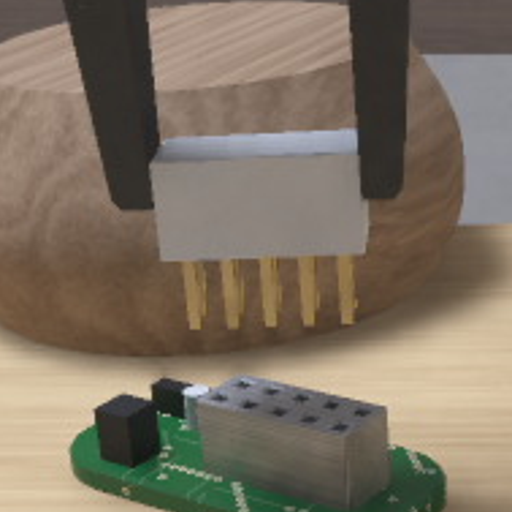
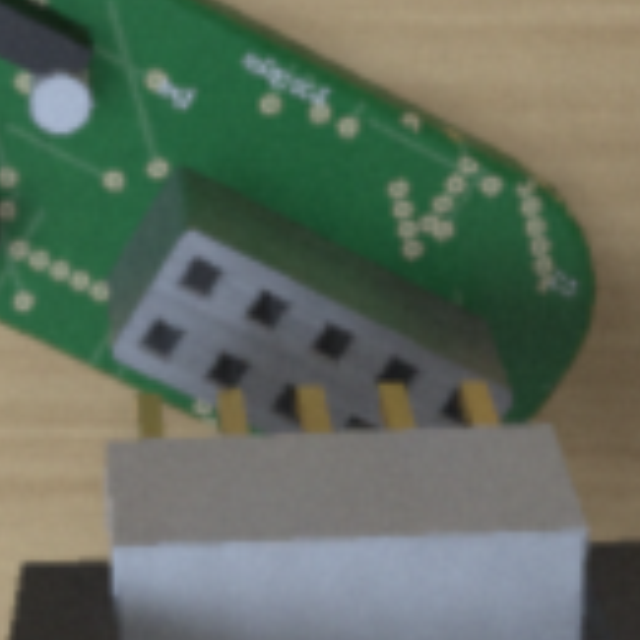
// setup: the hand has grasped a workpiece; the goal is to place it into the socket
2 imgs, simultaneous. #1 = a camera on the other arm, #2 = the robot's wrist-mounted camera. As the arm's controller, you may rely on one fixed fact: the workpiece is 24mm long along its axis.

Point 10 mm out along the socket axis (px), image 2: [328, 445]
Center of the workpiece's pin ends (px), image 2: [309, 434]
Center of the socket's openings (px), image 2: [313, 375]
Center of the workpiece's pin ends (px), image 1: [273, 317]
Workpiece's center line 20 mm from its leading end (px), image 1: [260, 171]
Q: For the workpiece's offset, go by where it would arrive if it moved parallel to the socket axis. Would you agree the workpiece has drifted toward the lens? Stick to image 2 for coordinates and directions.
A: Yes
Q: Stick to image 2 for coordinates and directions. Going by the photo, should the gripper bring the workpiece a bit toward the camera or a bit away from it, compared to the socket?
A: A bit away from the camera, 2.1 mm.
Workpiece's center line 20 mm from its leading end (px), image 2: [342, 595]
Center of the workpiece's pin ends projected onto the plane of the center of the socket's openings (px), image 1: [280, 398]
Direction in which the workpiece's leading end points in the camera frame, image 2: [-0.01, -0.52, 0.85]
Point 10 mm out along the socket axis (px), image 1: [283, 335]
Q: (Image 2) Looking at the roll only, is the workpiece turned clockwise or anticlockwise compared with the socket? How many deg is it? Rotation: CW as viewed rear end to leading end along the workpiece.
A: Anticlockwise, 31°
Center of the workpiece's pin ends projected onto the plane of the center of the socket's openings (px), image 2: [292, 351]
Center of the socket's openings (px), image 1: [289, 403]
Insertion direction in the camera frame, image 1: [0.07, 0.89, 0.45]
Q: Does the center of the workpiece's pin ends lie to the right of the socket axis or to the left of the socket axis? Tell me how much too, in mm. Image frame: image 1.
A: Left, 1.2 mm
